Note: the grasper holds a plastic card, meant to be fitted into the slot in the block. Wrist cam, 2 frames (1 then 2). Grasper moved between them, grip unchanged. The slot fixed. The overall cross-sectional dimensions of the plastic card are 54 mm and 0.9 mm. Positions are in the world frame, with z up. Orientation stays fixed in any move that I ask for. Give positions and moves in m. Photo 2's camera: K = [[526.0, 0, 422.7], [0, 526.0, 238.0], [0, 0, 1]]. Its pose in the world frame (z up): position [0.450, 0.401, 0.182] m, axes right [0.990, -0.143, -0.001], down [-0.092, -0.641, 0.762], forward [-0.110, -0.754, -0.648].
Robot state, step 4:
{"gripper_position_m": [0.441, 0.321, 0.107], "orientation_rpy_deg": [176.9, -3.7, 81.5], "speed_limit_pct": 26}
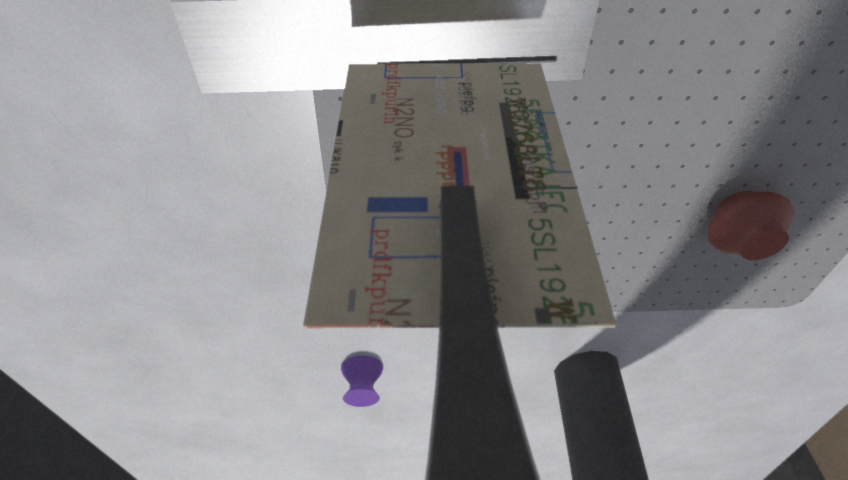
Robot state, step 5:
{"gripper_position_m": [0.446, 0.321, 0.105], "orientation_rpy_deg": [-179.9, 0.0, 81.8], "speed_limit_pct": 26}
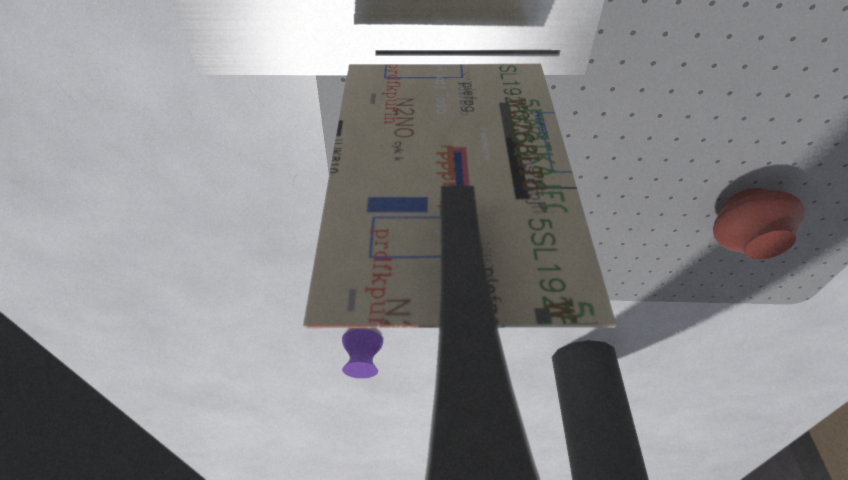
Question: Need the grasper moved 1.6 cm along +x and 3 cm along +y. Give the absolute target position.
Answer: [0.462, 0.351, 0.105]

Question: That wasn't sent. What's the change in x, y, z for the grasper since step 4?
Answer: [0.005, 0.000, -0.002]

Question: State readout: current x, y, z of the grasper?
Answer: [0.446, 0.321, 0.105]
